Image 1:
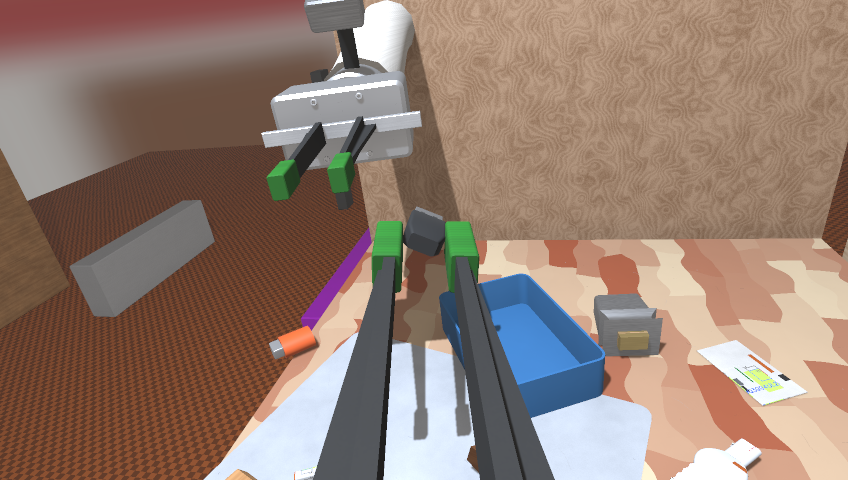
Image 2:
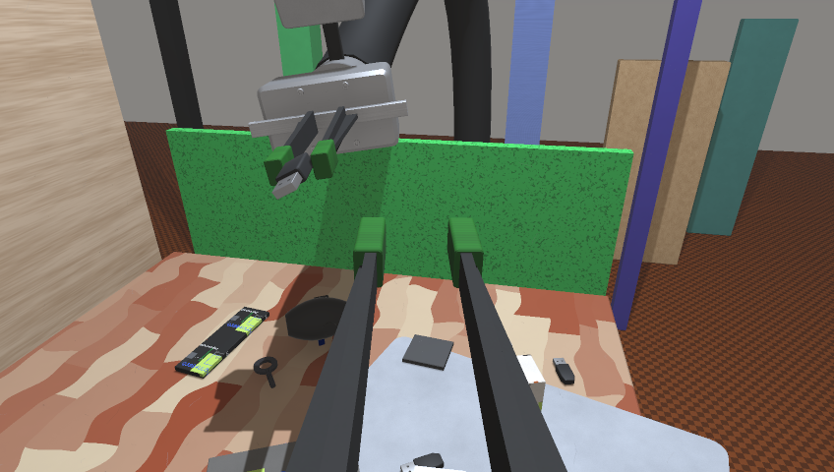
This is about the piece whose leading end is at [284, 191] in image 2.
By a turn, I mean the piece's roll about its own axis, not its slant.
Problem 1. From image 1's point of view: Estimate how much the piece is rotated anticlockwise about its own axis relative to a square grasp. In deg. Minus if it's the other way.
-21
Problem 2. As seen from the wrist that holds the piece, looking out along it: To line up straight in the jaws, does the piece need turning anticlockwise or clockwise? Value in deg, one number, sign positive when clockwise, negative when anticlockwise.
-21
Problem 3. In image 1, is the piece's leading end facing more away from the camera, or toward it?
away
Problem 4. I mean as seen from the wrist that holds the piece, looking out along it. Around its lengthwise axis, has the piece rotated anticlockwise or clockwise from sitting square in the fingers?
clockwise
